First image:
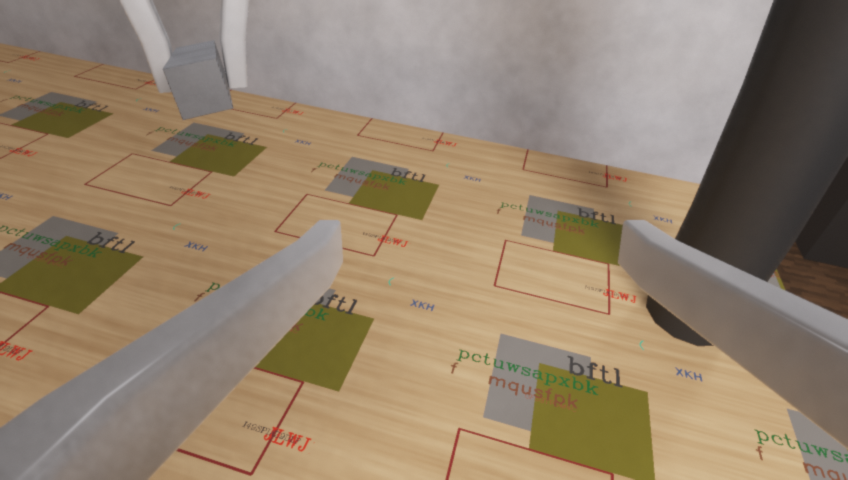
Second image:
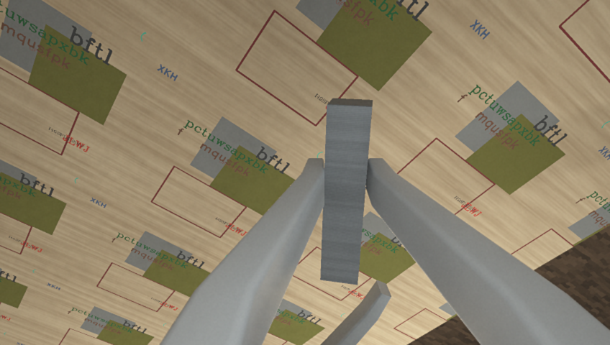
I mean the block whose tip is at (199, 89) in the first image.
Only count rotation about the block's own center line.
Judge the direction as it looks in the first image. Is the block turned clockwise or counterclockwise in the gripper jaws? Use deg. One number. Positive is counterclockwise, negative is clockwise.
9
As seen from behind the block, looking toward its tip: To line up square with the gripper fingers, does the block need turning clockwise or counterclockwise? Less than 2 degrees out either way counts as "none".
counterclockwise
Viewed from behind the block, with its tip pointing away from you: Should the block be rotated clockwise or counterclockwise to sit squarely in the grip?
counterclockwise
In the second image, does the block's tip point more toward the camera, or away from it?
away
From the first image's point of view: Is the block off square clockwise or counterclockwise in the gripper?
counterclockwise
